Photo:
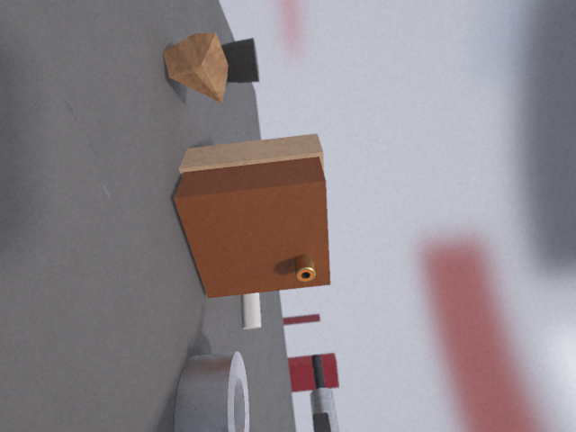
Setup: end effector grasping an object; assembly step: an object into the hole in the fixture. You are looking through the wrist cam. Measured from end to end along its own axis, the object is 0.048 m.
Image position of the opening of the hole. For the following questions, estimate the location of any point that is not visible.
[305, 275]
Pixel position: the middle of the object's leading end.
[315, 356]
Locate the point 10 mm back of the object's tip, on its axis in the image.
[319, 382]
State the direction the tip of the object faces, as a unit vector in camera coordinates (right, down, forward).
[-0.07, -0.59, 0.81]
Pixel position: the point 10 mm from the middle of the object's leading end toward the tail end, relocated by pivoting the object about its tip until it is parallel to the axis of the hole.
[319, 382]
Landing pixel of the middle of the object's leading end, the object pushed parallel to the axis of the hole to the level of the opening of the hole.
[306, 280]
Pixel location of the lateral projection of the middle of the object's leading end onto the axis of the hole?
[315, 350]
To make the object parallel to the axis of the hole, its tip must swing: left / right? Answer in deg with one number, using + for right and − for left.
1
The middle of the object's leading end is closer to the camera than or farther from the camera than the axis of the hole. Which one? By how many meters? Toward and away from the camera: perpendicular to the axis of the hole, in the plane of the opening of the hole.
0.0032 m farther
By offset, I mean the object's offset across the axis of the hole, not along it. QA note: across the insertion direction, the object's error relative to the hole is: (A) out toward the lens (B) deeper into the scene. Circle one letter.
B
